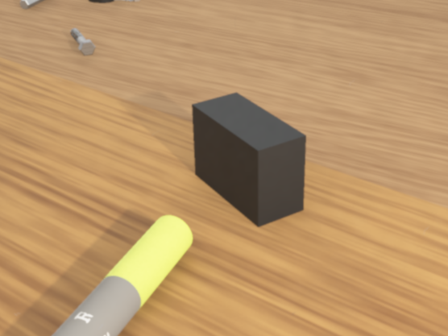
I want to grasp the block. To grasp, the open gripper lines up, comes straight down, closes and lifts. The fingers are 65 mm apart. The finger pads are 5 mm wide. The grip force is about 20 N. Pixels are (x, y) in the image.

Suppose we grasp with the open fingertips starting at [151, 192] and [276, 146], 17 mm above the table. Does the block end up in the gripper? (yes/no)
yes
